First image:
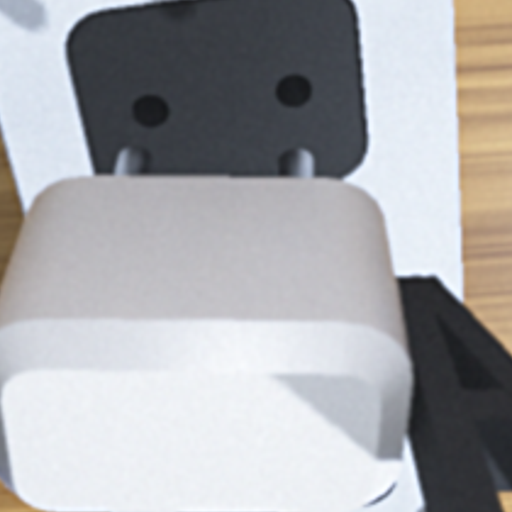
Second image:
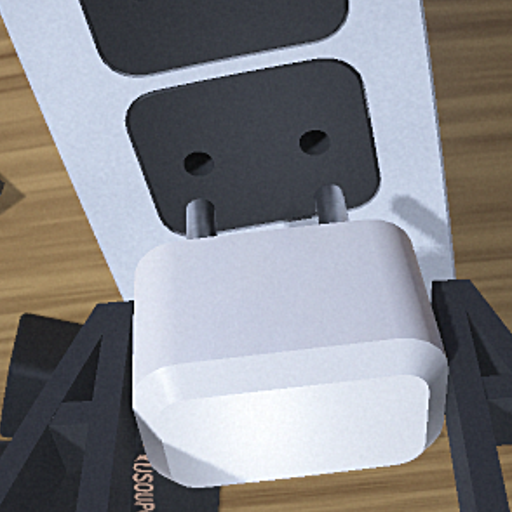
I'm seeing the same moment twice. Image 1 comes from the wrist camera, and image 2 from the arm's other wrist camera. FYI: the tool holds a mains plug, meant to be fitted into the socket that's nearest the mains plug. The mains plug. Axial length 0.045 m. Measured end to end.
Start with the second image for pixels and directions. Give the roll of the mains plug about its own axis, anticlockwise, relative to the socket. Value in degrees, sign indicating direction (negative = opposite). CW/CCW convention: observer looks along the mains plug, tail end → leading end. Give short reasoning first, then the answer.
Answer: Across its leading end, its midline runs from [186, 210] to [341, 192]
Matched to the socket, that would run from [188, 218] to [340, 184]
So it's rolled about 8° clockwise
So: -8

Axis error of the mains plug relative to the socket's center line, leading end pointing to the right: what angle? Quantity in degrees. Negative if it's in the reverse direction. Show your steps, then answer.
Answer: Leading end at [264, 201]
30 mm back along its center line: [284, 344]
If it were straight, that would be at [267, 348]
The difference has a component of 17.0 px to the right
At about 8.0 px/mm, that's 17.0 / 8.0 = 2.1 mm
Its tail end leans asin(2.1 / 30) = 4° that way, so its leading end points to the left
So: -4

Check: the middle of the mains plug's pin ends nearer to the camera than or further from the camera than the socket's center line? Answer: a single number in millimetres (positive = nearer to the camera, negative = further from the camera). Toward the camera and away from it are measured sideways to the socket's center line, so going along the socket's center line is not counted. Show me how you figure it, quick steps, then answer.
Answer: The second image: leading end at [264, 201], socket at [256, 153]
The first image: leading end at [216, 160], socket at [222, 101]
Let g be the gap along the axis, d the offset away from the second image's camera, and s the offset to the right in the second image
s ≈ 1.1 mm
In the second image it looks 7.1 mm out along the axis: 0.57 g + 0.82 d - 0.01 s = 7.1
In the first image it looks 7.1 mm out along the axis: 0.47 g - 0.88 d - 0.11 s = 7.1
Solving: g = 13.7 mm, d = -0.9 mm
So: 0.9
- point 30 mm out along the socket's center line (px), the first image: [231, 232]
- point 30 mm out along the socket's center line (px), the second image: [257, 279]
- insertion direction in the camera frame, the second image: [-0.01, -0.73, 0.68]
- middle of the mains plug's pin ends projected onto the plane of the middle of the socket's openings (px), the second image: [263, 148]
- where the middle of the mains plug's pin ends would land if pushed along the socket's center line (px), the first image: [213, 106]

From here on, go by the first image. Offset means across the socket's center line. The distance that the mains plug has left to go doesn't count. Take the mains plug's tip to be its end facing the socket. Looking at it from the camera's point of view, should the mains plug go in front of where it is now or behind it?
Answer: front

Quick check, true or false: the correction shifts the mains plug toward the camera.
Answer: True
